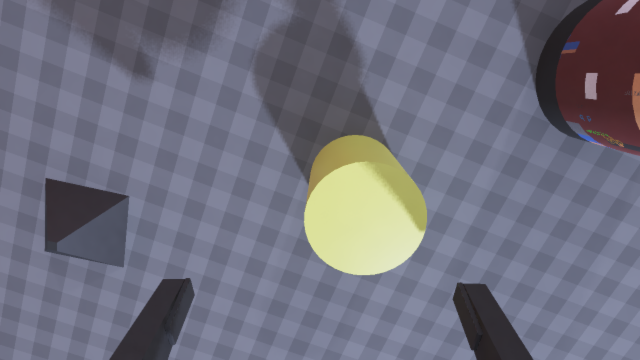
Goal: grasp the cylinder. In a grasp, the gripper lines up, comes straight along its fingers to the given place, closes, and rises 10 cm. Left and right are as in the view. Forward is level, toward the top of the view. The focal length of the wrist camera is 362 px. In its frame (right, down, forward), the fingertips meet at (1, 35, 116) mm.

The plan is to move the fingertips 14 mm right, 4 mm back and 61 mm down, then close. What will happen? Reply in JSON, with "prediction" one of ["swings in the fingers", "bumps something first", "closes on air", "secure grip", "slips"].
{"prediction": "slips"}
